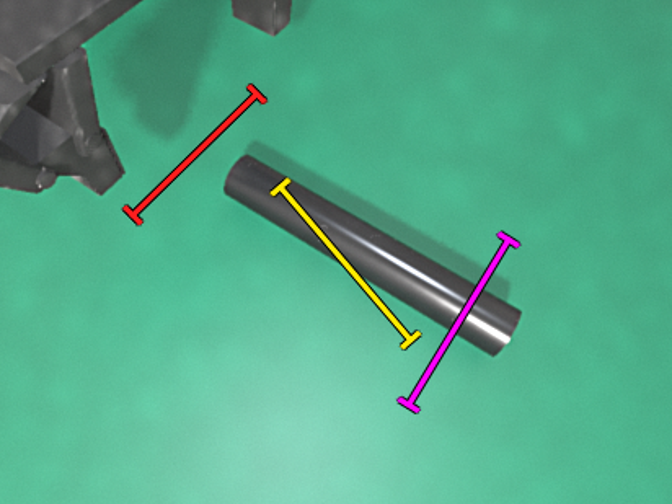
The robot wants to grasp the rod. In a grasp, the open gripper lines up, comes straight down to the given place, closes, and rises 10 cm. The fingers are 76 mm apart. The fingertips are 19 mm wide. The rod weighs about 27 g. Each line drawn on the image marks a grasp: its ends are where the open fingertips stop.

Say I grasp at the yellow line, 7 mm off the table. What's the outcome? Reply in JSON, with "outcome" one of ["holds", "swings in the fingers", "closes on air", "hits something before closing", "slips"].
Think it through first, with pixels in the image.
Open fingertips: (280, 187) and (410, 340)
Way in: a finger hits the rod at (263, 177).
Answer: {"outcome": "hits something before closing"}
